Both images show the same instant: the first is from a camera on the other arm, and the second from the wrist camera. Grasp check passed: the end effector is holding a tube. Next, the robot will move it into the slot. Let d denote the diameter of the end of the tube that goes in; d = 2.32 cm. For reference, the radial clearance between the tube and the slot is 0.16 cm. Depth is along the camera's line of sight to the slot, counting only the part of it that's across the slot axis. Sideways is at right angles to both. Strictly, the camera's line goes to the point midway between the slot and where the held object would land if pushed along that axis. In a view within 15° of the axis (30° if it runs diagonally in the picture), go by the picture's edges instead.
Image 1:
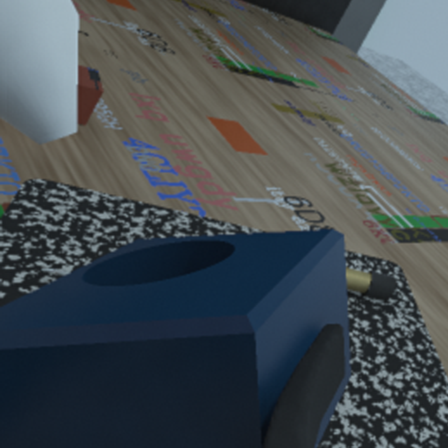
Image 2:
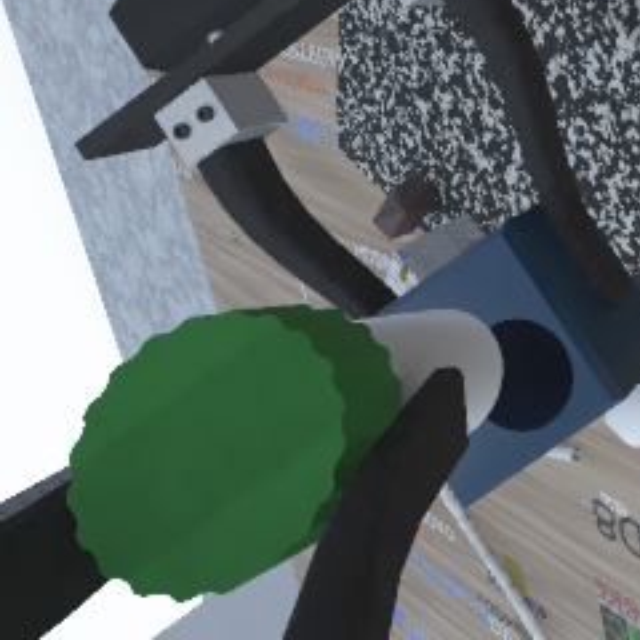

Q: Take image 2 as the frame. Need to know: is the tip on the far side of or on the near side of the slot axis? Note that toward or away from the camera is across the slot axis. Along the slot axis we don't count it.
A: Near side
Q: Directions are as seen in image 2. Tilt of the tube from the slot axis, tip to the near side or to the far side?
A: Far side
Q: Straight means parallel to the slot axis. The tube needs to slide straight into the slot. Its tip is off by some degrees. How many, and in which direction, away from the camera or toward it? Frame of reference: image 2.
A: 17.6 degrees, away from the camera.
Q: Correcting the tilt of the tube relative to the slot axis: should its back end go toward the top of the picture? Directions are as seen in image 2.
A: No
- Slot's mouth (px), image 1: (163, 260)
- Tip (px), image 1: (58, 138)
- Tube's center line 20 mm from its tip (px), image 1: (4, 39)
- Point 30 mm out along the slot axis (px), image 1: (153, 118)
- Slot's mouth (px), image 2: (519, 375)
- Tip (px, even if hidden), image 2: (477, 364)
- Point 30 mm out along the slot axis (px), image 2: (447, 439)
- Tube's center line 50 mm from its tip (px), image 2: (357, 402)
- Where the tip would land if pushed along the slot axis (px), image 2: (539, 314)
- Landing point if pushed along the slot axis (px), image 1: (69, 280)
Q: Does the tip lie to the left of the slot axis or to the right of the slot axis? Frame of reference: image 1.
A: Left
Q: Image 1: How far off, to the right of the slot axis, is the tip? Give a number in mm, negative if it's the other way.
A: -15.1
